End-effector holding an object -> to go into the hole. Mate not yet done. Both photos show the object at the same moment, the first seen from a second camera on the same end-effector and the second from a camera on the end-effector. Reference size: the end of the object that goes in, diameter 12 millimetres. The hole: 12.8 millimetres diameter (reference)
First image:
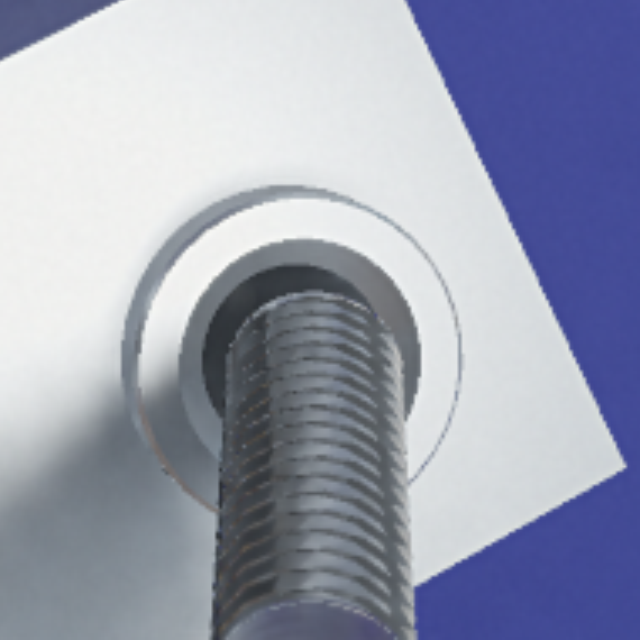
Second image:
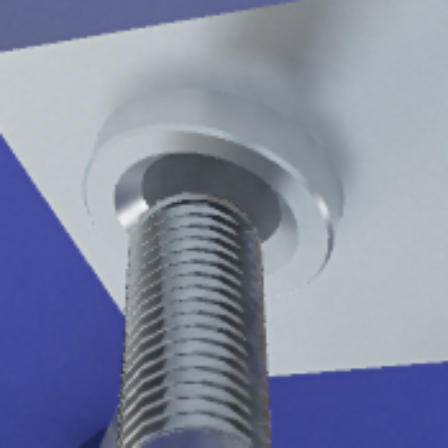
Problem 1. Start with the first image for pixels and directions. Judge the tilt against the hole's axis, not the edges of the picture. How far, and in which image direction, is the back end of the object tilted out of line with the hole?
13.1° to the left
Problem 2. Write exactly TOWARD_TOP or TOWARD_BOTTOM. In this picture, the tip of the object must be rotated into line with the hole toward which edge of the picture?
TOWARD_BOTTOM
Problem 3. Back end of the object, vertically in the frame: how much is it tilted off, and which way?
20.8°, down
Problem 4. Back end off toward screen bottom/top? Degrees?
Toward screen bottom, 20.8°
